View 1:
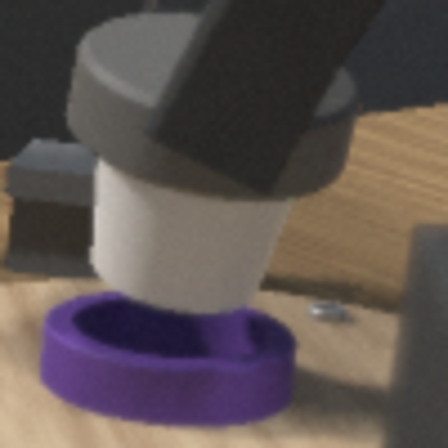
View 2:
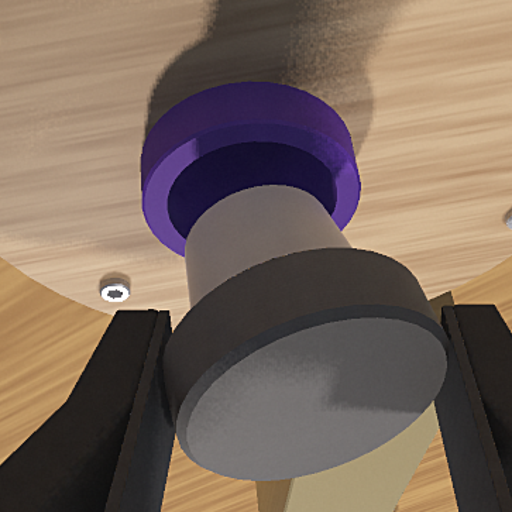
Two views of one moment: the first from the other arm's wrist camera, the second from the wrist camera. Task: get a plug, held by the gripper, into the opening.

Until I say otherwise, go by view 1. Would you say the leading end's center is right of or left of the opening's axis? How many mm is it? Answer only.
0.1 mm left
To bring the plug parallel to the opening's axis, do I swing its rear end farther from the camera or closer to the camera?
Farther
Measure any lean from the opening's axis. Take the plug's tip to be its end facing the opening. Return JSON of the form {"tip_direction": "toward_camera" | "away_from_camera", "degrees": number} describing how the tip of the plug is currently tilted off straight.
{"tip_direction": "away_from_camera", "degrees": 9}
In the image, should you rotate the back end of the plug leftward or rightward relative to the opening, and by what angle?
Leftward, 6°
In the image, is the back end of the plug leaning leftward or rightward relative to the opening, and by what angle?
Rightward, 6°
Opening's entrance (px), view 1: [170, 327]
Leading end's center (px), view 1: [174, 273]
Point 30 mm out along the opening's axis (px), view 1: [192, 93]
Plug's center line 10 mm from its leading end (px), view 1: [190, 201]
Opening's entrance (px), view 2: [253, 204]
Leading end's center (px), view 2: [258, 243]
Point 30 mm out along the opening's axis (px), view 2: [276, 386]
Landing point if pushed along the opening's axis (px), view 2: [253, 204]
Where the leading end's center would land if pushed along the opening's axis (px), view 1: [169, 327]
